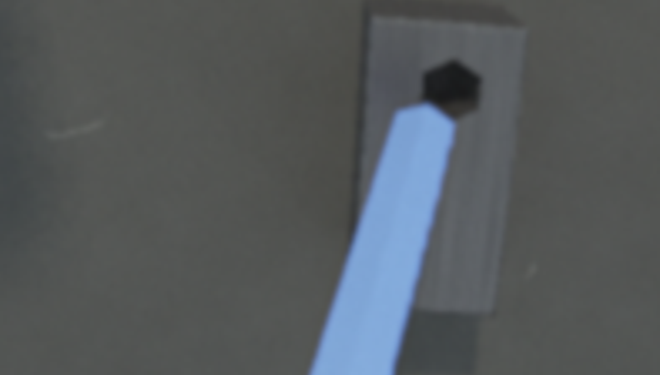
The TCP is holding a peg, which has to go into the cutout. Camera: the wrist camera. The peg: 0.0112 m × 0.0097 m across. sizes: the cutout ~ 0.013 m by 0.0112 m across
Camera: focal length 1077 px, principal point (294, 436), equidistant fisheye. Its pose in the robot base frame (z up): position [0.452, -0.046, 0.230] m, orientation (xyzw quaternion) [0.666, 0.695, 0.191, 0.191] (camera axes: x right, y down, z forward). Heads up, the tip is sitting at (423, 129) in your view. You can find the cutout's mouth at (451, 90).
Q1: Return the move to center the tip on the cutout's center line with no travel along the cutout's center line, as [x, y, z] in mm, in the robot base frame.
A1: [-2.6, 7.1, 0.0]

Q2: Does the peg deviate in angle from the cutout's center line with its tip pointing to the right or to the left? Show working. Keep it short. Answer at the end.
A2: Tip at (423, 129)
50 mm back along its center line: (363, 338)
If it were straight, that would be at (463, 231)
The difference has a component of 90.3 px to the left
At about 7.49 px/mm, that's 90.3 / 7.49 = 12.1 mm
Its back end leans asin(12.1 / 50) = 14° that way, so its tip points to the right
Answer: right

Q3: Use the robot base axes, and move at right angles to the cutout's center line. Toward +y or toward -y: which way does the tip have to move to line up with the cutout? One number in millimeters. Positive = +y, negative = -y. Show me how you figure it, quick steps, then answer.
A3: Move to the right ≈ 7.2 mm, along [-0.04, 1.00, 0.00]
Move toward the bottom of the picture ≈ -2.3 mm, along [1.00, 0.04, 0.00]
y: 7.2 × 1.0 + -2.3 × 0.04 = 7.1 mm
Answer: 7.1

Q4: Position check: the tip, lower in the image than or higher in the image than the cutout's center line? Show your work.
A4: Tip at (423, 129), cutout at (451, 90)
Gap along the axis ≈ 20.7 mm
Pushed straight in, it lands at (412, 101)
Its miss has a component of 12.0 px toward the bottom of the picture
Scale that way ≈ 5.1 px/mm
Offset = 12.0 / 5.1 = 2.4 mm
Answer: lower

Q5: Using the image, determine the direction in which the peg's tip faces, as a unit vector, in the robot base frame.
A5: [-0.37, 0.23, -0.90]

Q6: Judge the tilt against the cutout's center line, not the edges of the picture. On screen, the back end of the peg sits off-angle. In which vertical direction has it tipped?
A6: Down

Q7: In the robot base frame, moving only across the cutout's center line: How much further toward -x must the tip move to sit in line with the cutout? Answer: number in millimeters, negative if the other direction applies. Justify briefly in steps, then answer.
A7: Move to the right ≈ 7.2 mm, along [-0.04, 1.00, 0.00]
Move toward the bottom of the picture ≈ -2.3 mm, along [1.00, 0.04, 0.00]
x: 7.2 × -0.04 + -2.3 × 1.0 = -2.6 mm
Answer: 2.6

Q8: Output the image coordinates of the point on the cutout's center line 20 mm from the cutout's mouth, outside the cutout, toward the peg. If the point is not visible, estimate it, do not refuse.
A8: (465, 117)

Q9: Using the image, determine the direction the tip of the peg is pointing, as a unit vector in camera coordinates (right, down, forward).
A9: [0.25, -0.77, 0.58]
